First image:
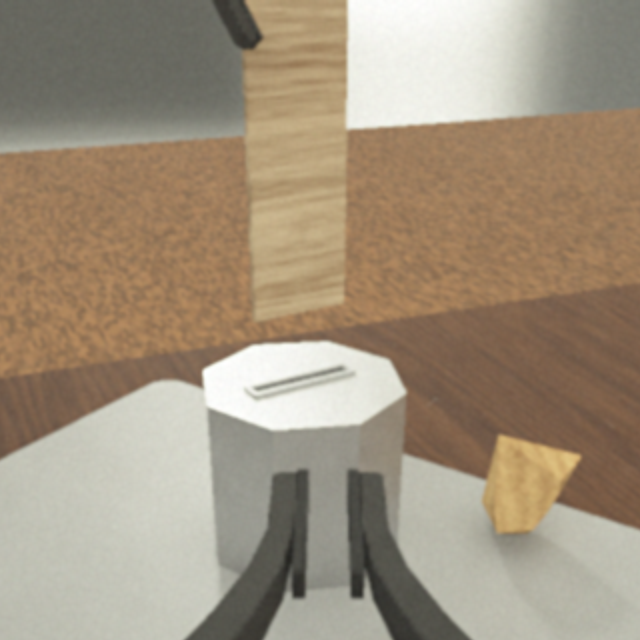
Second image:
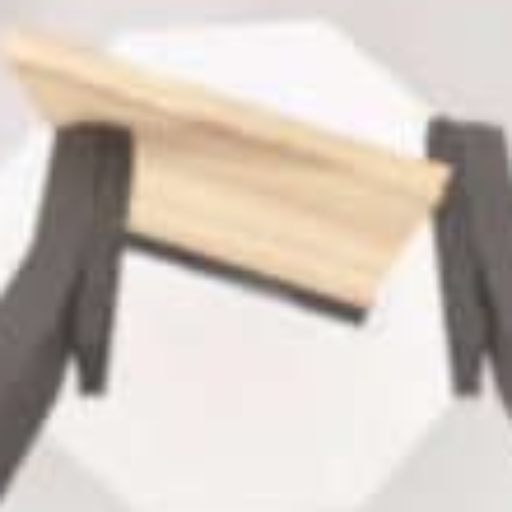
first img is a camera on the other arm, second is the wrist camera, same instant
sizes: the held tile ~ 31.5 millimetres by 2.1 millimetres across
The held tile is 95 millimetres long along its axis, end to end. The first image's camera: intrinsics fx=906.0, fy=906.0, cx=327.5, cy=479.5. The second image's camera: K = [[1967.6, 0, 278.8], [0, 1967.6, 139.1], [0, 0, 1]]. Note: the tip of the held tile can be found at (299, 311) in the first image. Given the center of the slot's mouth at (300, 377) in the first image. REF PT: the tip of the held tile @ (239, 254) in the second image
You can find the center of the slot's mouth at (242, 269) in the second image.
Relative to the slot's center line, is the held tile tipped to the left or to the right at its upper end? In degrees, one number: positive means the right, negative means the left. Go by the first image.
0
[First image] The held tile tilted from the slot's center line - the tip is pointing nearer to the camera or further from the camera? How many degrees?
0°
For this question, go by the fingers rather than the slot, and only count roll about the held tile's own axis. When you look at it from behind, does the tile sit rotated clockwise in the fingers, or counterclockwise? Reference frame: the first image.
clockwise
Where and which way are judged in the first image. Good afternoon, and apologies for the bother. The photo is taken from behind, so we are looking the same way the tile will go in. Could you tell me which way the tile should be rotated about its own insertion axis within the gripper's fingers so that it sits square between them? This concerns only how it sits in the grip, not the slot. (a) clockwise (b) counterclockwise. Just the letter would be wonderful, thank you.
b
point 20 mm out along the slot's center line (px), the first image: (300, 318)
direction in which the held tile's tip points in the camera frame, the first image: [-0.01, 0.85, 0.52]
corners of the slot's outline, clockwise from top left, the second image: (122, 211), (374, 295), (364, 328), (110, 243)
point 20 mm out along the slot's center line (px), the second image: (240, 253)
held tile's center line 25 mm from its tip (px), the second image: (236, 229)
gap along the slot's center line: 22 mm
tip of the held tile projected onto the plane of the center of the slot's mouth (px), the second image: (242, 272)
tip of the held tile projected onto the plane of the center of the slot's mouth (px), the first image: (299, 377)
